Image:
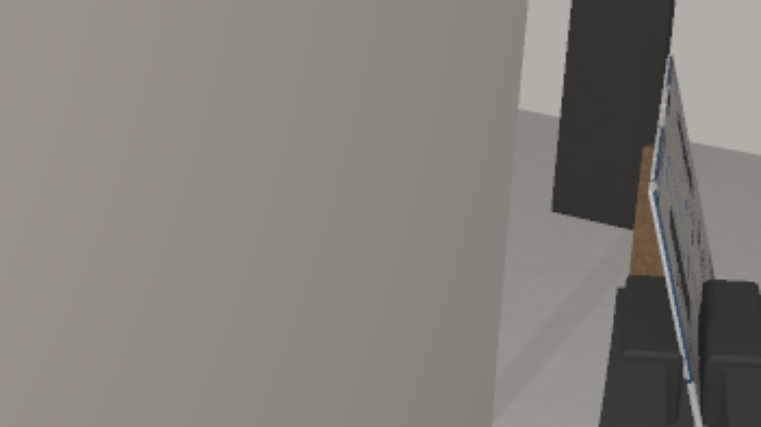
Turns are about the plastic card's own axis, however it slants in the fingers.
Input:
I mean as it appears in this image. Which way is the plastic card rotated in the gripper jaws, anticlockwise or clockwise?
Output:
anticlockwise

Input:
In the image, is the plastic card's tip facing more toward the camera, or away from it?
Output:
away

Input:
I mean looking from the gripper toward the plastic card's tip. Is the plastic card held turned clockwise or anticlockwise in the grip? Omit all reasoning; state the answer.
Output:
anticlockwise
